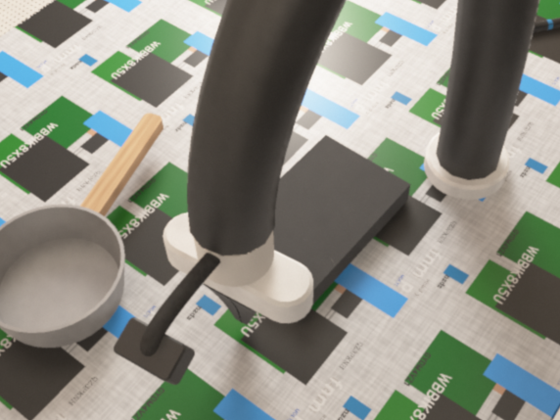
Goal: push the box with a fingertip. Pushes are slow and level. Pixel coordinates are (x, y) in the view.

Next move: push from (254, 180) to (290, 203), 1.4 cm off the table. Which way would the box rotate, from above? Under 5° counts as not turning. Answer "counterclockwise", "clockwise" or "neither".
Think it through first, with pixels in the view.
In the view, it goes mostly right.
The center of mass is at (315, 218).
The push's line passes through the center of mass.
Pushing right, through the center of mass, slides it with almost no turn.
Answer: neither
